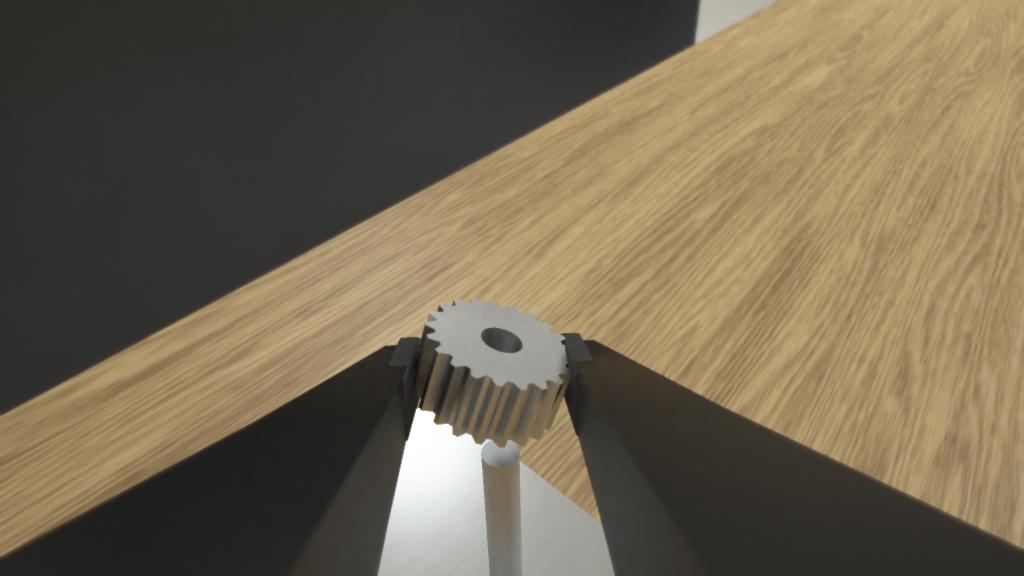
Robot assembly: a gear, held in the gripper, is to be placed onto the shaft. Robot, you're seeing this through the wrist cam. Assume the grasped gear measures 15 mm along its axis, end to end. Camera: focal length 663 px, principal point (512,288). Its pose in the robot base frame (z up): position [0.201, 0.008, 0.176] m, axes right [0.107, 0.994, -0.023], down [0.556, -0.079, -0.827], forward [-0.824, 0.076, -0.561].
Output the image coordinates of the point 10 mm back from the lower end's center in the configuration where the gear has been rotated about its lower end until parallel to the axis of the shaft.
(481,360)
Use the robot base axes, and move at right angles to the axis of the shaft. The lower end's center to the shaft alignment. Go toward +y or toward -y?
+y
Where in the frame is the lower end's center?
(483,394)
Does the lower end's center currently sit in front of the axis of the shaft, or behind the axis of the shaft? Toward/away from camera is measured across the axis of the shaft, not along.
behind
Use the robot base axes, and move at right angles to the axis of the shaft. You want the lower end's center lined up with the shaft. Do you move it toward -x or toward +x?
+x
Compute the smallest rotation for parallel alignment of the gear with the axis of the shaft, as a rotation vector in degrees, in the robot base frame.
[18, 5, 0]
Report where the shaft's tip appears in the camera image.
(500,452)
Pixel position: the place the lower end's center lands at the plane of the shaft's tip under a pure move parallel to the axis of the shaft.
(486,446)
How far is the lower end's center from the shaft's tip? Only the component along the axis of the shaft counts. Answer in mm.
16.5 mm
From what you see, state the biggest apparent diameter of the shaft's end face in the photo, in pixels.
38 px
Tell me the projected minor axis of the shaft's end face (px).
29 px
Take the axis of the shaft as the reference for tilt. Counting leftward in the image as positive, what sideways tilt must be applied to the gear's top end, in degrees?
18.3°
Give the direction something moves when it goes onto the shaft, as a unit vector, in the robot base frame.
[0.00, 0.00, -1.00]
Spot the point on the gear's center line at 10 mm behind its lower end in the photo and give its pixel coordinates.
(495,358)
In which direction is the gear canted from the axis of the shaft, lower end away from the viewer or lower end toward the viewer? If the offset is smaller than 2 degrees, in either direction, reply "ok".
toward
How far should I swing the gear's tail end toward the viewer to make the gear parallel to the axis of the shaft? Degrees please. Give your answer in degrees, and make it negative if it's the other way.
5.6
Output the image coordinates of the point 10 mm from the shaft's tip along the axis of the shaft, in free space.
(498,421)
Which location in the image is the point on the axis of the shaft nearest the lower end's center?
(497,400)
